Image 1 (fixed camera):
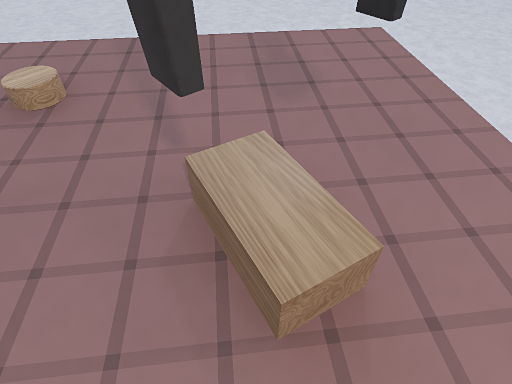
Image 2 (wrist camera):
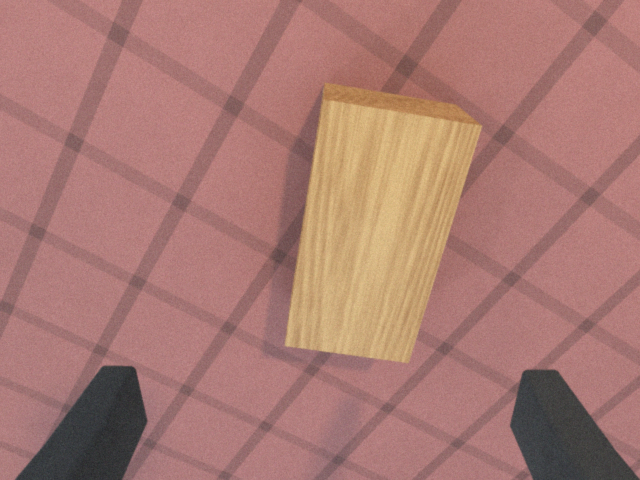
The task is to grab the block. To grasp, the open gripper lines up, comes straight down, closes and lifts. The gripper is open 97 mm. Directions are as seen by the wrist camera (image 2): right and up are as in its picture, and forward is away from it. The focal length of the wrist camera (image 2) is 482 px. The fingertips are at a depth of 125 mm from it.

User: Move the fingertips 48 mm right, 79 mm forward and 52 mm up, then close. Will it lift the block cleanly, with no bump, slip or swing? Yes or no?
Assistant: No
